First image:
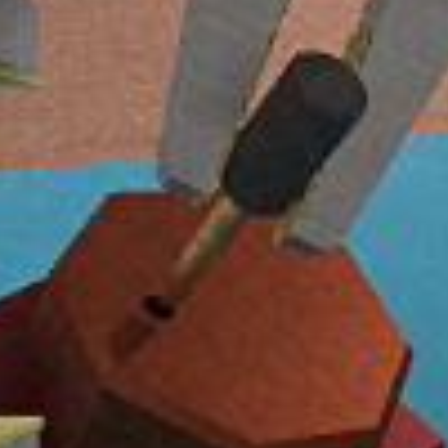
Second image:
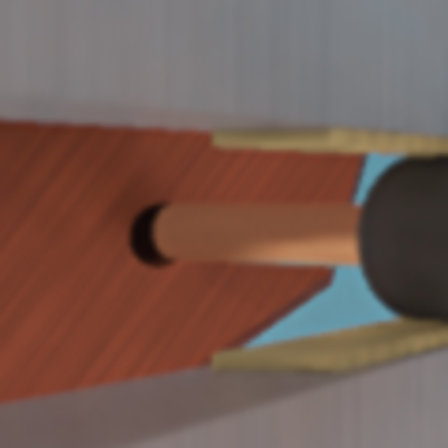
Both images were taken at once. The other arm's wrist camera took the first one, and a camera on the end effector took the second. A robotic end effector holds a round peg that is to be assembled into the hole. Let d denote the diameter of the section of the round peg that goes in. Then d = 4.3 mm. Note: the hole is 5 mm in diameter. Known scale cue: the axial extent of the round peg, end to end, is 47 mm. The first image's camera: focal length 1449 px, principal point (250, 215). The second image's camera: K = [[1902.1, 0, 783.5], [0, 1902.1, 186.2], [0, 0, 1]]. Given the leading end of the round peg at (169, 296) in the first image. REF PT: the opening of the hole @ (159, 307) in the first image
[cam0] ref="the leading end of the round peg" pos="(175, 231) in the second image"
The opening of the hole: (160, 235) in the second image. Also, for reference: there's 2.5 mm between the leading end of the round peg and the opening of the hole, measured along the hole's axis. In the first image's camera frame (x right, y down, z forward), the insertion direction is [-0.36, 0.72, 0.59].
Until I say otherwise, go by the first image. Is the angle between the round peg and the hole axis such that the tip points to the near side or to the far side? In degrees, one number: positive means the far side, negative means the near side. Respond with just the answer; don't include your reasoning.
6.6

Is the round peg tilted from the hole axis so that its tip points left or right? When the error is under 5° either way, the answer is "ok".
Left

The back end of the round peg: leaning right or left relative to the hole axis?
Right

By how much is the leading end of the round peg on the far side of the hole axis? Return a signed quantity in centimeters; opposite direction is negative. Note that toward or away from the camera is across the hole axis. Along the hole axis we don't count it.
0.02

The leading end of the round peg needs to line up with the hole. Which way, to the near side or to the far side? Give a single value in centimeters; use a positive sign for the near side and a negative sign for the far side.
0.02

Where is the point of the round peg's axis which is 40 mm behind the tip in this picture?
(303, 118)

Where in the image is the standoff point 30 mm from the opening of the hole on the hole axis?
(232, 150)

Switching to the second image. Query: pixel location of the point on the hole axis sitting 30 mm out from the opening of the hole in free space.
(382, 301)

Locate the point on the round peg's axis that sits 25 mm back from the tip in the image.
(404, 236)

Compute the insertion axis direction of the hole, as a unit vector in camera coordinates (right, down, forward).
[-0.71, -0.12, 0.70]

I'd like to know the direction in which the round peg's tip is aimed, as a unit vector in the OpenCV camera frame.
[-0.80, 0.00, 0.60]

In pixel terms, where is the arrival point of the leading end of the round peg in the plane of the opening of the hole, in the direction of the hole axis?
(159, 226)

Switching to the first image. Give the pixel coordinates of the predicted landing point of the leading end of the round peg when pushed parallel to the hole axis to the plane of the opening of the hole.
(163, 308)
